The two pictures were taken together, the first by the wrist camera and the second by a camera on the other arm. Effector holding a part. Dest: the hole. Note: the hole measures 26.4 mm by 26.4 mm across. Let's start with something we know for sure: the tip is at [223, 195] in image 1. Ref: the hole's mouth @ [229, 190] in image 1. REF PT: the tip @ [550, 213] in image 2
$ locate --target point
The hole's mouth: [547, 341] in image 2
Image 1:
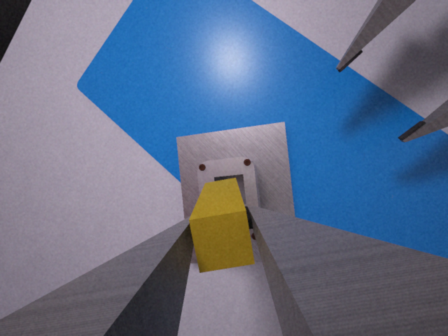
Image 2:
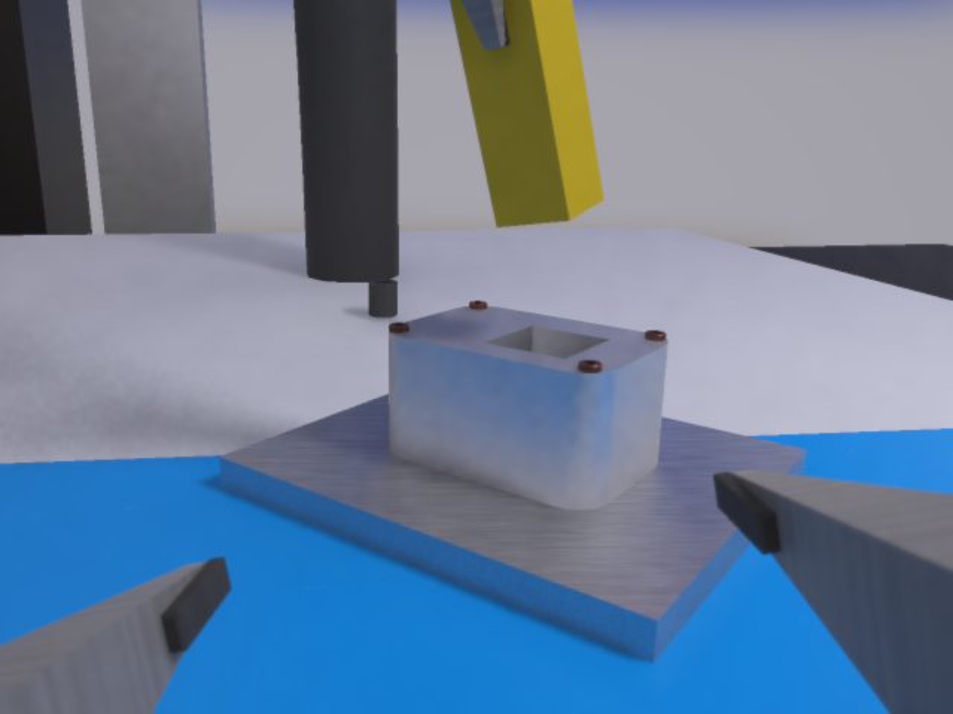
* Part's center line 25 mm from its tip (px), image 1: [222, 205]
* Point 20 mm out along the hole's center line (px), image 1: [225, 192]
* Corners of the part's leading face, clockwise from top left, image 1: [205, 182], [235, 177], [240, 207], [210, 212]
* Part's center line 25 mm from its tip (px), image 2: [534, 121]
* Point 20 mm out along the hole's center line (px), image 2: [551, 272]
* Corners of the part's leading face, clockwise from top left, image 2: [496, 227], [534, 207], [604, 200], [569, 220]
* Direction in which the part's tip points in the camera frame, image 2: [0.21, 0.92, 0.33]
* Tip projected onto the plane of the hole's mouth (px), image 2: [545, 342]
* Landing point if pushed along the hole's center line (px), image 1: [231, 190]

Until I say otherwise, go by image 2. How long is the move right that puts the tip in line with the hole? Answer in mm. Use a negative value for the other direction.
0.8

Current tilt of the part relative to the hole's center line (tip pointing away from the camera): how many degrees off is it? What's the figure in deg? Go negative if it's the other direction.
5

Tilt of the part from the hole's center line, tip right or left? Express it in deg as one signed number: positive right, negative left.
13

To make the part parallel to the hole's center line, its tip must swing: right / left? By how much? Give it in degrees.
13° left

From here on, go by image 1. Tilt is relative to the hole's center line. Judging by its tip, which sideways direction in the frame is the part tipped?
Left
